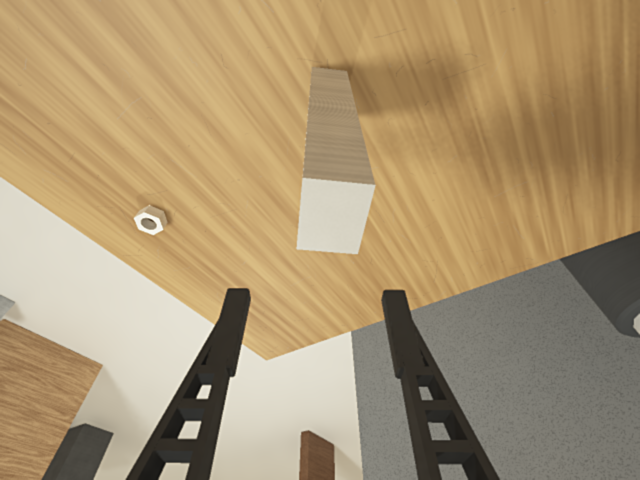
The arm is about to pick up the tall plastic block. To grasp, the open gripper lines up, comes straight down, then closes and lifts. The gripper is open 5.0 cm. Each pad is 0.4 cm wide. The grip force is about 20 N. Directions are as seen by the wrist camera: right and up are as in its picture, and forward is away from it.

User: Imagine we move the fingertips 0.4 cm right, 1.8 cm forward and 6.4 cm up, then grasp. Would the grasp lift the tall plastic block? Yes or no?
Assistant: Yes

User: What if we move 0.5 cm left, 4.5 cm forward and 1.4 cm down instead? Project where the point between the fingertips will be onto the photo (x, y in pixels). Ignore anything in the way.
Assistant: [307, 305]

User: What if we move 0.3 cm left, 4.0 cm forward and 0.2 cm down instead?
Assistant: [311, 285]

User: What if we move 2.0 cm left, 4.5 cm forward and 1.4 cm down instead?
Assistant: [278, 306]

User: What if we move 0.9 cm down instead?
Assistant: [316, 317]

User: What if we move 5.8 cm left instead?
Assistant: [163, 294]
